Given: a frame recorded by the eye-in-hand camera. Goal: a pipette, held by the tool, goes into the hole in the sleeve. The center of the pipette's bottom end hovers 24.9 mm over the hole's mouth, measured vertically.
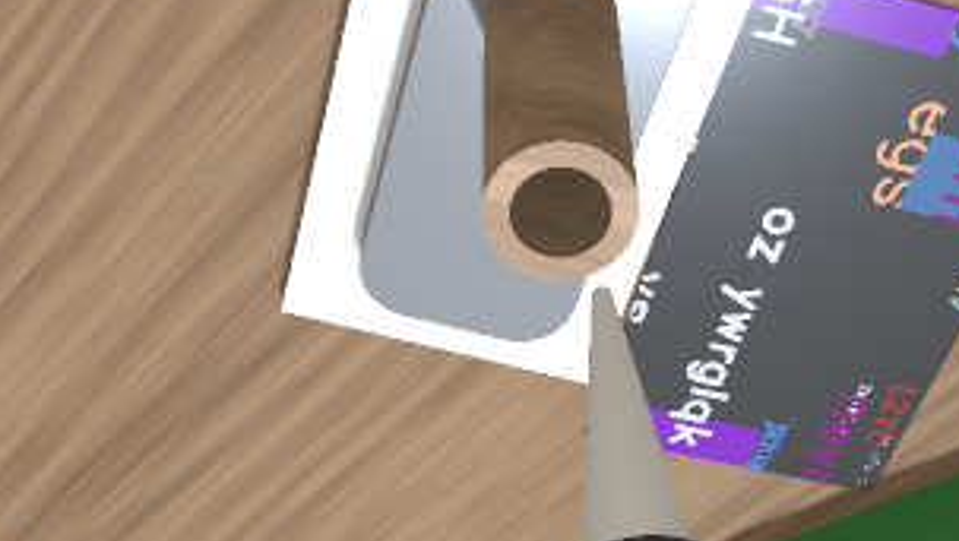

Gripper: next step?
Move the pipette 3.7 mm left and 6.3 mm away from the camera. Then slide it straight in.
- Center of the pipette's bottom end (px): [601, 294]
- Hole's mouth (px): [560, 213]
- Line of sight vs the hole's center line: 32°
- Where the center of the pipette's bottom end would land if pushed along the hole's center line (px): [591, 160]
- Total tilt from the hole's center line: 2°
